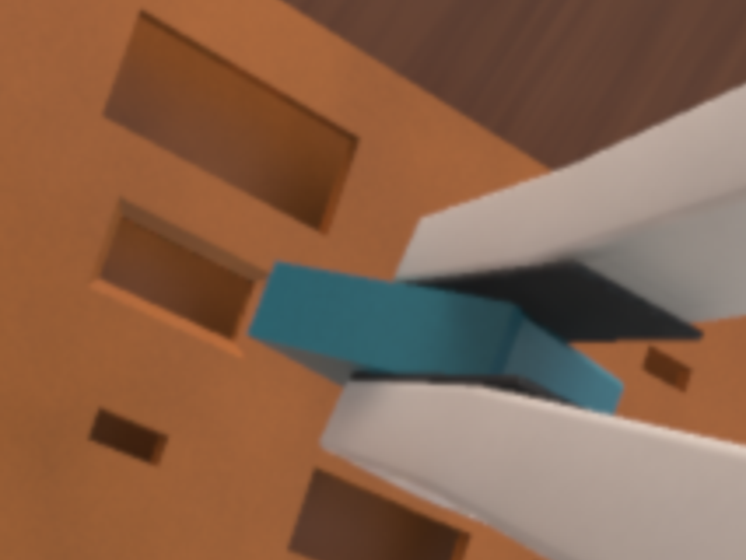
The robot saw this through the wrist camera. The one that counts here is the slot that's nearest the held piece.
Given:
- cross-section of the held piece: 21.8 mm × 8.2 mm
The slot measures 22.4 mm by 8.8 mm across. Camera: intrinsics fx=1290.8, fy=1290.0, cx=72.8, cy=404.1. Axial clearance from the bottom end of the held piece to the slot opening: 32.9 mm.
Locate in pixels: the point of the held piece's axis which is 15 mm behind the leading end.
(430, 358)
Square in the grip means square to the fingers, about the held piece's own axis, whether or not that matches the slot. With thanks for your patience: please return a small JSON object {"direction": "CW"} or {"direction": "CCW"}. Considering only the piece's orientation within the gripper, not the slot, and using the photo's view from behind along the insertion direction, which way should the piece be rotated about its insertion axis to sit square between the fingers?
{"direction": "CW"}
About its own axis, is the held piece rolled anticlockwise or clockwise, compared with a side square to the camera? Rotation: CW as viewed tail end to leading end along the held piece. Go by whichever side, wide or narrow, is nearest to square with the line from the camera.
clockwise
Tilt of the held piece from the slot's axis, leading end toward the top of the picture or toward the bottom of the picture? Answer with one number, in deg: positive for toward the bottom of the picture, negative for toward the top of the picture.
-10
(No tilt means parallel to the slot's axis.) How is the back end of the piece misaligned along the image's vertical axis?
Tilted down
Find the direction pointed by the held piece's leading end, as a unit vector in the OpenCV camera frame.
[-0.62, -0.22, 0.76]
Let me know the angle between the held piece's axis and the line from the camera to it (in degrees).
50
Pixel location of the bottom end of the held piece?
(316, 332)
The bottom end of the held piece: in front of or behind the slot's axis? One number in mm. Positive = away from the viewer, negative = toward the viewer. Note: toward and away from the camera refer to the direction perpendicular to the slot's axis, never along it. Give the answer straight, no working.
-3.4
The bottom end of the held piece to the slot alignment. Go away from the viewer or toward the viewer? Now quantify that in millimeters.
3.4 mm away
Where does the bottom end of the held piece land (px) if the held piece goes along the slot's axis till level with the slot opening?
(163, 330)
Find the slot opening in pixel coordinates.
(184, 280)
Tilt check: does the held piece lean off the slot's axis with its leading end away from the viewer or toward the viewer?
toward
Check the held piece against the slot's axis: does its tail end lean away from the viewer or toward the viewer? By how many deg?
12 degrees away
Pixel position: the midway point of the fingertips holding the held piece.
(423, 357)
